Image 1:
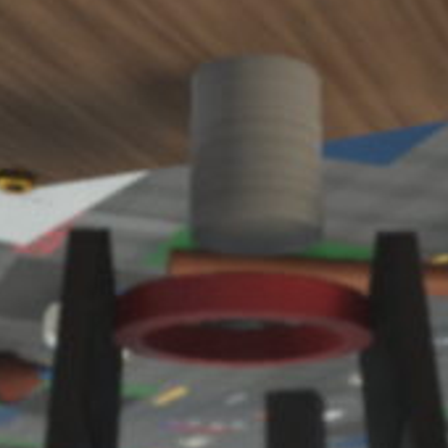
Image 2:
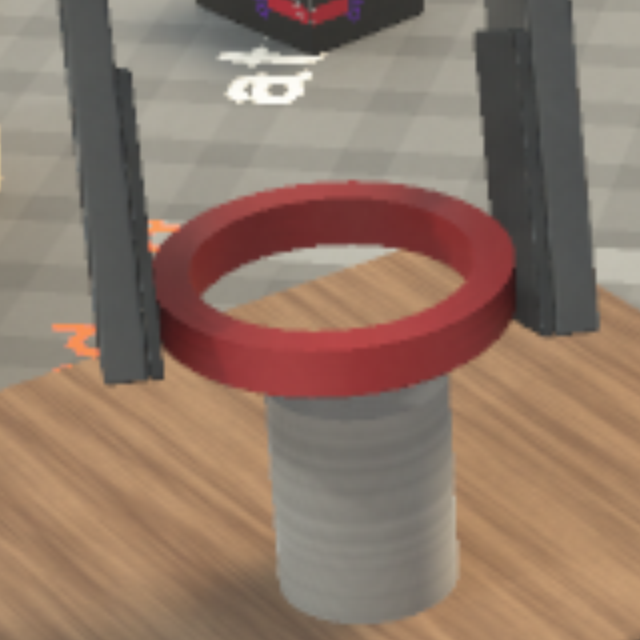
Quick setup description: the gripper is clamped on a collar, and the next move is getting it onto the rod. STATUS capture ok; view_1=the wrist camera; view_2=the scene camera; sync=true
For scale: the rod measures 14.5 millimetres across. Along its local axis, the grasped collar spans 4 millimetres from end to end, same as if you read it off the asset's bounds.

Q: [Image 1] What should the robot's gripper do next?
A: It's lined up and straight, so push it straight on.
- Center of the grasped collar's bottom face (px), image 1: (242, 305)
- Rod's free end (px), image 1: (256, 237)
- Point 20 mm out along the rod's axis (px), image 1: (259, 421)
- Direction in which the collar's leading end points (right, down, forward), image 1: [-0.04, -0.87, 0.49]
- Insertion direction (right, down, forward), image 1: [-0.04, -0.87, 0.49]
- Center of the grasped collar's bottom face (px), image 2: (334, 310)
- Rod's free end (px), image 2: (356, 374)
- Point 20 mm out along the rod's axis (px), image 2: (341, 139)
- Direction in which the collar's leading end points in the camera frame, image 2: [0.05, 0.84, 0.54]
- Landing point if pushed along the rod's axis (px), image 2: (340, 391)
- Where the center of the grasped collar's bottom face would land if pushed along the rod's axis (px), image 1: (242, 243)

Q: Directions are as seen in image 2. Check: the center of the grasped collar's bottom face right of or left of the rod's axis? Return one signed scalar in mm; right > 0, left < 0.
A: -1.3
